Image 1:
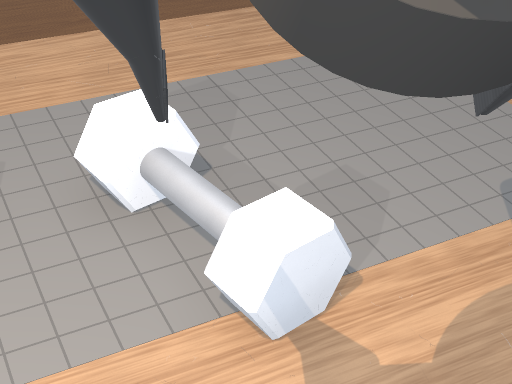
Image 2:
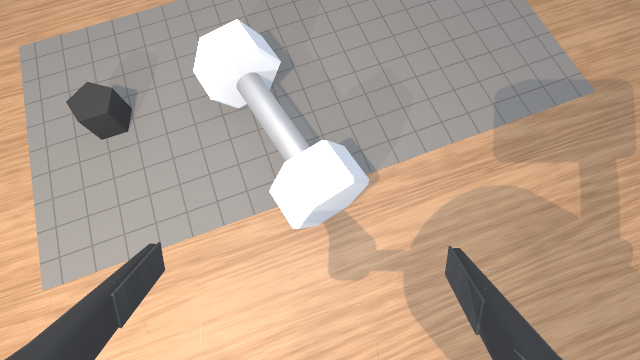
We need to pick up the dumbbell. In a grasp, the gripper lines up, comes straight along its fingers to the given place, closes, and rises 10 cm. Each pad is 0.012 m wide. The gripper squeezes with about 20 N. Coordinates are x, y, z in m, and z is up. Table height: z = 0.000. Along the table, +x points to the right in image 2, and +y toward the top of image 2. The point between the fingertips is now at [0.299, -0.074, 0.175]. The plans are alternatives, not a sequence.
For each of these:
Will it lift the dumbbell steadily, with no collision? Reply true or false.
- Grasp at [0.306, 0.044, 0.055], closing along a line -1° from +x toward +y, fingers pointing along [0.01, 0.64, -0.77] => false
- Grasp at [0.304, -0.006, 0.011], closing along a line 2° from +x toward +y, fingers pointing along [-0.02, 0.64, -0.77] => false
